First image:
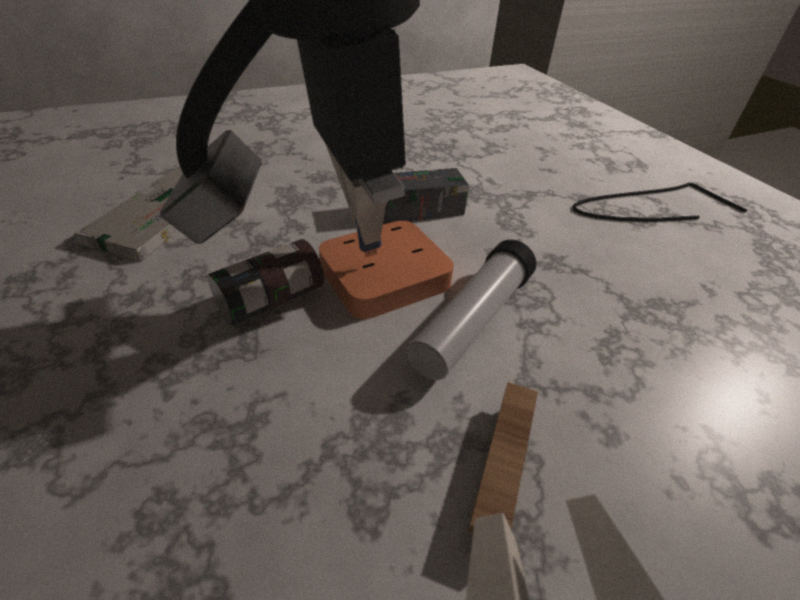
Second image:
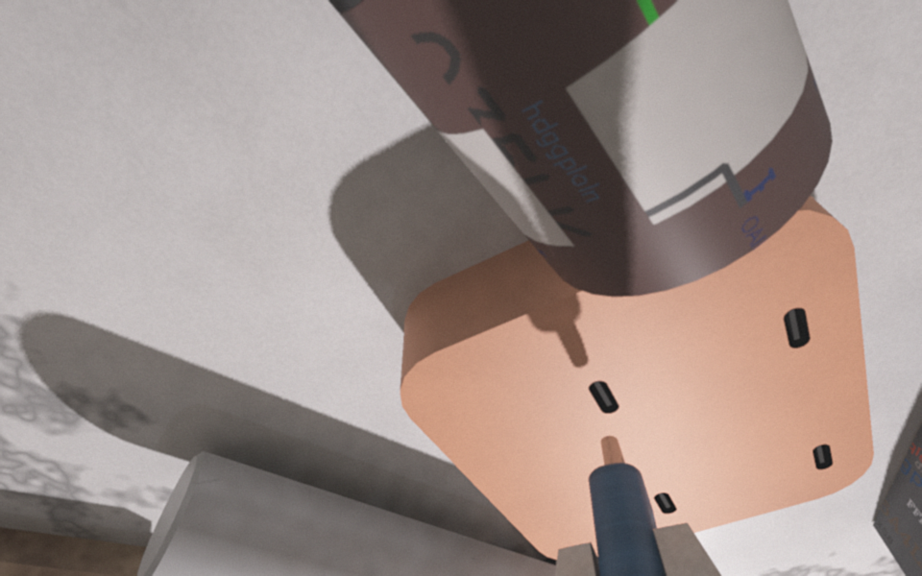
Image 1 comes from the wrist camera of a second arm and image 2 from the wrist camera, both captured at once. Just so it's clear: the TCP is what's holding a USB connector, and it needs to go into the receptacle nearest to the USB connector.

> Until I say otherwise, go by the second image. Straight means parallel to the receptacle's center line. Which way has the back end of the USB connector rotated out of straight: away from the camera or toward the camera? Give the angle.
Toward the camera, 7°

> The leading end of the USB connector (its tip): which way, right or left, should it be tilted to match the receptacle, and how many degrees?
Left, 5°

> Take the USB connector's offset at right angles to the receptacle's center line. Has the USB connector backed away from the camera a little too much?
Yes

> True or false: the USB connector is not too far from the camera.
False

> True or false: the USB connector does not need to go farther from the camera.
True

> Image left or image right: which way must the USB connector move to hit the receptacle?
Image right

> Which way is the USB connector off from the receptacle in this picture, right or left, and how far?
Left, 1.1 mm

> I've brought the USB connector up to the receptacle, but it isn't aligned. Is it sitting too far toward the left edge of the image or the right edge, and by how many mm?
The left edge, 1.1 mm

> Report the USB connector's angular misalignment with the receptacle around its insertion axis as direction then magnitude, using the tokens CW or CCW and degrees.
CW 7

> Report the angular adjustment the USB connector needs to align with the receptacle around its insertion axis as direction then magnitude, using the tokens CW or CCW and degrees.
CCW 7

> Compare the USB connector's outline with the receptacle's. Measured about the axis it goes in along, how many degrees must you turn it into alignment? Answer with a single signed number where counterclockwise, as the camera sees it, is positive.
+7 degrees
